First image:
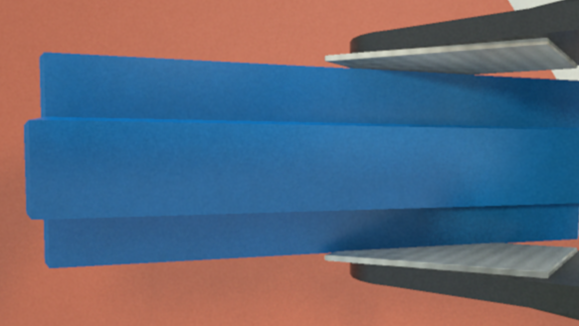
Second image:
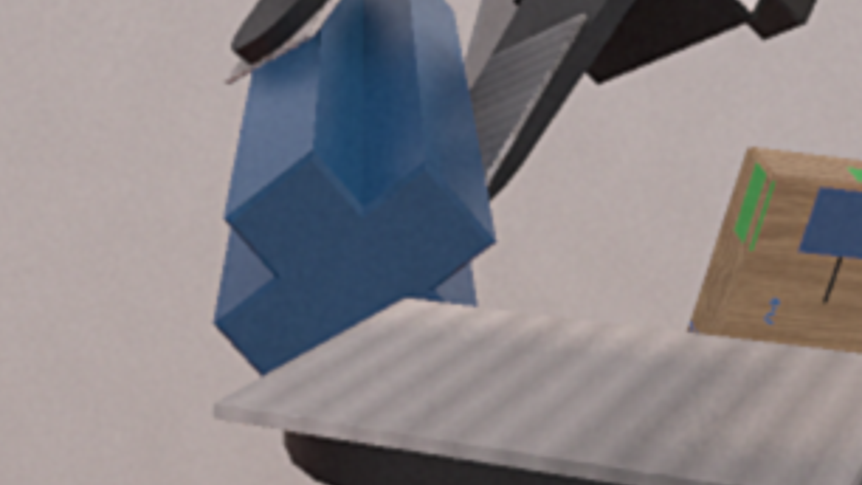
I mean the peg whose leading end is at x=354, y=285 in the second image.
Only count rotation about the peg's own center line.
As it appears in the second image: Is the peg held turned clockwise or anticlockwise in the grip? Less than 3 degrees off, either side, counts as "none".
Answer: Clockwise
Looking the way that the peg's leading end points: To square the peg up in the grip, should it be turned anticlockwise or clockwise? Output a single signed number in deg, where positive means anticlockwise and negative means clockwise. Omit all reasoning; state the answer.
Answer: -6
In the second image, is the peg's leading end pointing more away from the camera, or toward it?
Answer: Toward
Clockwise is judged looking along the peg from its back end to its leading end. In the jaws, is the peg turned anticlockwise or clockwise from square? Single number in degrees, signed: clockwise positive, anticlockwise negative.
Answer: -6
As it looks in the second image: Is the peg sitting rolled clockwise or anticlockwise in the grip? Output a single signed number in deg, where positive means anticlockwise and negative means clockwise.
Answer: -6
